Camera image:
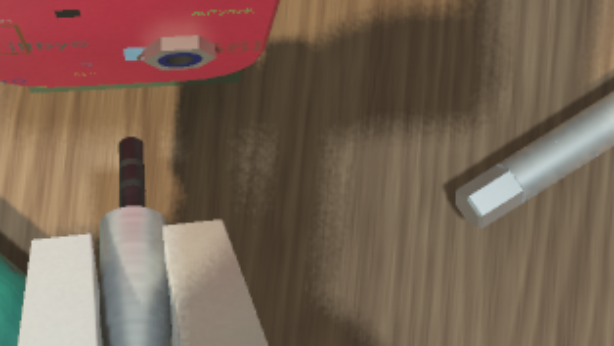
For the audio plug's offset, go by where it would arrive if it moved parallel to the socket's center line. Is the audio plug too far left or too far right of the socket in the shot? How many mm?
Left, 7.2 mm
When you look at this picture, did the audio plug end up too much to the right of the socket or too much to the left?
left
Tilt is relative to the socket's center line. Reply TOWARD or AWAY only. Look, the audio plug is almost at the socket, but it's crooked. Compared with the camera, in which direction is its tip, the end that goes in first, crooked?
AWAY
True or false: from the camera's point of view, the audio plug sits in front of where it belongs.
False
